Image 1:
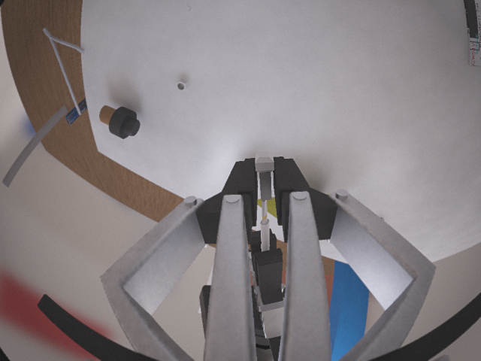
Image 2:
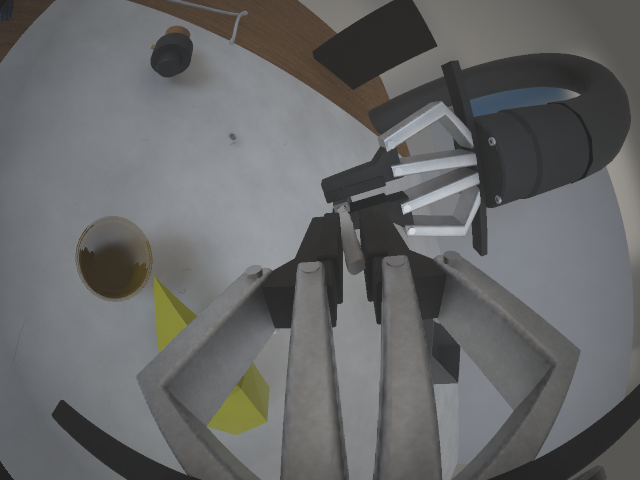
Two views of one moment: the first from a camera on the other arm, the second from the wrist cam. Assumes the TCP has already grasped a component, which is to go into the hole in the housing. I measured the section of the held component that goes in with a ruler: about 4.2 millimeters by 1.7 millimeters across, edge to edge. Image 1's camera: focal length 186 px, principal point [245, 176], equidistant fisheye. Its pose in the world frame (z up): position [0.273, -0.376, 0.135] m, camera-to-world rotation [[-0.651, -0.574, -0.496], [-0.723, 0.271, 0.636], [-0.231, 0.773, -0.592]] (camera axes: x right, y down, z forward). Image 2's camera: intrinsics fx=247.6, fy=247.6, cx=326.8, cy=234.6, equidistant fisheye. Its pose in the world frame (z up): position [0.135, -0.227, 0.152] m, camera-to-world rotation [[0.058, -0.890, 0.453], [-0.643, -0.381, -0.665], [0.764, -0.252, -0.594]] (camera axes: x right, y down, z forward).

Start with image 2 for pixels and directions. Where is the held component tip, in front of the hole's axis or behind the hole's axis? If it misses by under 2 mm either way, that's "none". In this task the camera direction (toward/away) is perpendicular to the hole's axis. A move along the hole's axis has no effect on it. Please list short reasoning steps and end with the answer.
Image 2: leading end at [341, 208], hole at [341, 208]
Image 1: leading end at [264, 199], hole at [266, 195]
Let g be the gap along the axis, d the offset away from image 2's camera, and s the offset to the right in image 2
s ≈ -0.3 mm
In image 2 it looks -0.1 mm out along the axis: 0.33 g + 0.94 d = -0.1
In image 1 it looks 2.4 mm out along the axis: 0.83 g - 0.17 d + 0.53 s = 2.4
Solving: g = 2.9 mm, d = -1.1 mm
Answer: none

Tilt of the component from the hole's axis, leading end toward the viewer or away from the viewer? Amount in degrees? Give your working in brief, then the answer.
If it were straight, the component would be seen about 19° from end-on
It's seen about 18° from end-on
Its back end leans 19 - 18 = 1° toward the viewer, so its leading end points away from the viewer
Answer: away, 1°

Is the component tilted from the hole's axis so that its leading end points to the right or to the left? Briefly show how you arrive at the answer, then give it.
Leading end at [341, 208]
50 mm back along its center line: [352, 250]
If it were straight, that would be at [340, 255]
The difference has a component of 11.7 px to the right
At about 2.8 px/mm, that's 11.7 / 2.8 = 4.2 mm
Its back end leans asin(4.2 / 50) = 5° that way, so its leading end points to the left
Answer: left

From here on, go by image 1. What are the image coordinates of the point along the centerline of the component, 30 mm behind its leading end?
[265, 240]

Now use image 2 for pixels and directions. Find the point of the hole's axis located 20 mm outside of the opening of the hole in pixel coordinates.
[341, 222]

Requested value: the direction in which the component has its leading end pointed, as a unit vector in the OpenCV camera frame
[-0.03, -0.40, 0.92]

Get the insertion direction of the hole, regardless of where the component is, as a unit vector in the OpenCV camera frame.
[0.05, -0.43, 0.90]

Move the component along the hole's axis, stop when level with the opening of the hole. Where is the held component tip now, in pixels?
[341, 206]

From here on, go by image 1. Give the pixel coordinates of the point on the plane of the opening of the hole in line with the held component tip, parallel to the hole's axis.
[263, 195]

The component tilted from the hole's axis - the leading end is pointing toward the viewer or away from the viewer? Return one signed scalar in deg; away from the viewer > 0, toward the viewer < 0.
5
